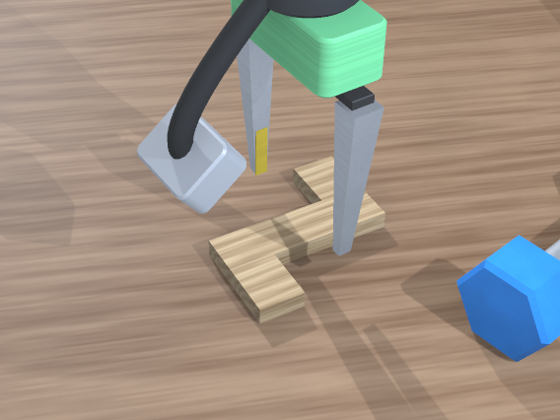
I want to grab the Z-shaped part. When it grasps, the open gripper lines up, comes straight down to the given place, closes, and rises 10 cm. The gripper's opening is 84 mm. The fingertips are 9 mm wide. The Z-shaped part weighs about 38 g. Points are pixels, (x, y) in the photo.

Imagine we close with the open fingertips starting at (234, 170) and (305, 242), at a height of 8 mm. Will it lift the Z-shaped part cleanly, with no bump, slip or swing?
No.
